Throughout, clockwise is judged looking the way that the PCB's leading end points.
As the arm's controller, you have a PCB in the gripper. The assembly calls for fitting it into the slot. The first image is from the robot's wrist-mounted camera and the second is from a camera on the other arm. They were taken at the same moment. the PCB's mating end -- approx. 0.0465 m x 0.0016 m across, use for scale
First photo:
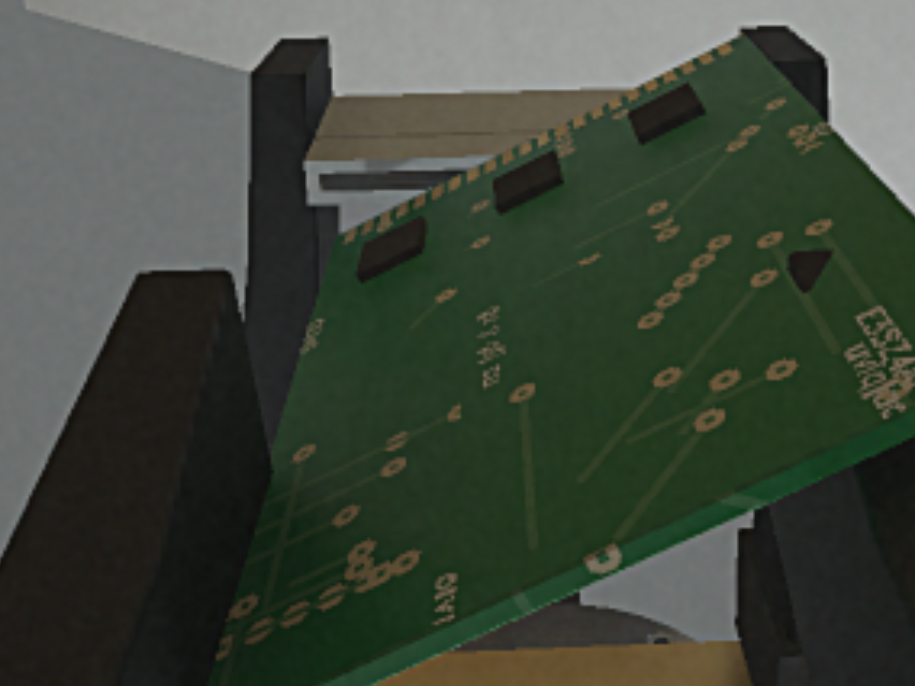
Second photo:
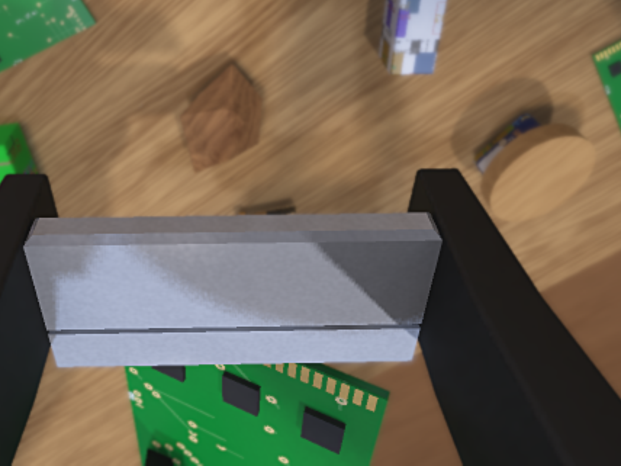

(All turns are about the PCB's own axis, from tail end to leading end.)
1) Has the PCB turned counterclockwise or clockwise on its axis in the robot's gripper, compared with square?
counterclockwise
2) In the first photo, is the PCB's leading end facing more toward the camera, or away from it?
away
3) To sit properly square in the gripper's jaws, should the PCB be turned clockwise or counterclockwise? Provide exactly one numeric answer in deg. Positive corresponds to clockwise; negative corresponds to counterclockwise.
26
